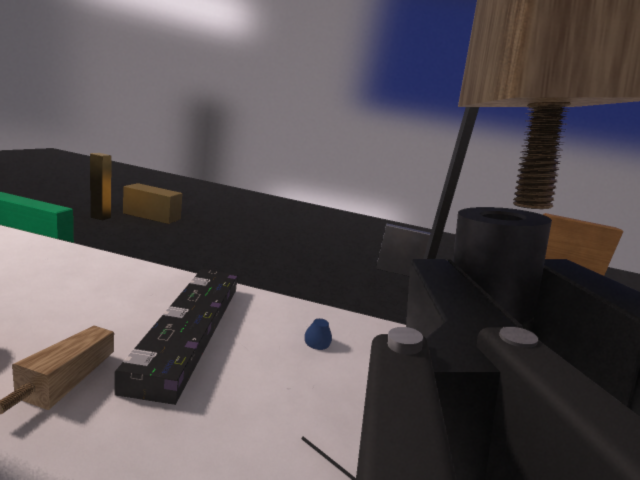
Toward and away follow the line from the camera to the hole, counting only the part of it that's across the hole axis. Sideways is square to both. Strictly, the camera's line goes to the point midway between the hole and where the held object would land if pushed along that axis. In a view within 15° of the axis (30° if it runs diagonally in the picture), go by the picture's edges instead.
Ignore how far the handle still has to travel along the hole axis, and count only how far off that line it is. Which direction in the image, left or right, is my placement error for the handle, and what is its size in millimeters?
Right, 5.5 mm

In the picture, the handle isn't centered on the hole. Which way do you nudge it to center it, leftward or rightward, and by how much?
Leftward, 5.5 mm

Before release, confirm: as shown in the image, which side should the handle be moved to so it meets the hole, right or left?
Left
